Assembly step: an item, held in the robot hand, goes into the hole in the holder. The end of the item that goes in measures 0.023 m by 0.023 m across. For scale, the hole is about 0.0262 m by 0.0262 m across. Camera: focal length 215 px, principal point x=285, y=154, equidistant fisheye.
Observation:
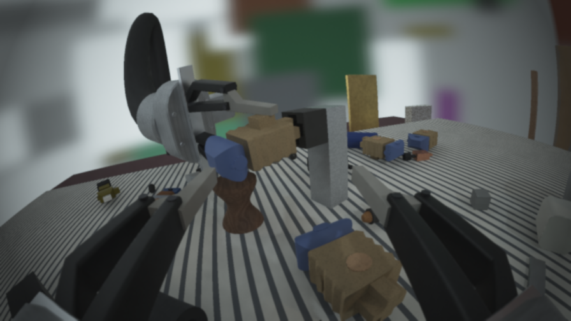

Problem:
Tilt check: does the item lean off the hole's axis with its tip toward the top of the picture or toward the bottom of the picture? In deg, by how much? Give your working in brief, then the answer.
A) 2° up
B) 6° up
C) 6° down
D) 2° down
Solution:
Tip at x=291, y=130
50 mm back along its center line: x=240, y=150
If it were straight, that would be at x=237, y=143
The difference has a component of 7.2 px toward the bottom of the picture
At about 1.34 px/mm, that's 7.2 / 1.34 = 5.4 mm
Its back end leans asin(5.4 / 50) = 6° that way, so its tip points toward the top of the picture
=> B
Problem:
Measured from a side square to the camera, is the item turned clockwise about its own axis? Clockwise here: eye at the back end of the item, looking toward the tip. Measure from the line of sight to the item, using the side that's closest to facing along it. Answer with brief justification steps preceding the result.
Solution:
Across its tip, its midline runs from x=289, y=117 to x=292, y=141
Square to the camera, that would run from x=286, y=118 to x=295, y=141
So it's rolled about 22° clockwise
=> yes
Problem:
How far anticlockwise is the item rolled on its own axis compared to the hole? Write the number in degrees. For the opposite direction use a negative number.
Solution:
-4
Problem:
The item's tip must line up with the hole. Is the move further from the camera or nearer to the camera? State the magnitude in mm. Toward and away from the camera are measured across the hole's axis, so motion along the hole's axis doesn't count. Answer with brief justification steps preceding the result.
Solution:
Tip at x=291, y=130, hole at x=293, y=129
Gap along the axis ≈ 1.4 mm
Pushed straight in, it lands at x=292, y=129
Its miss has a component of 1.0 px further from the camera
Scale that way ≈ 0.68 px/mm
Offset = 1.0 / 0.68 = 1.5 mm
=> nearer, 1.5 mm
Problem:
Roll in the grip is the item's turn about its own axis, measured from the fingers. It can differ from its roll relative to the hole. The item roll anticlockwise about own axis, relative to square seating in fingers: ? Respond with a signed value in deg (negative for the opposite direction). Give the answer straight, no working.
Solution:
6
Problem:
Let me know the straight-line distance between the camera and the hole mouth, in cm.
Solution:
18.5 cm
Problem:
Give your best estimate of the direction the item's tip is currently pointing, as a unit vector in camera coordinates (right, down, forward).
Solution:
[0.76, -0.36, 0.54]
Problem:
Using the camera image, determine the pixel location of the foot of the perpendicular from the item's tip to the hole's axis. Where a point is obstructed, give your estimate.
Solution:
x=292, y=129
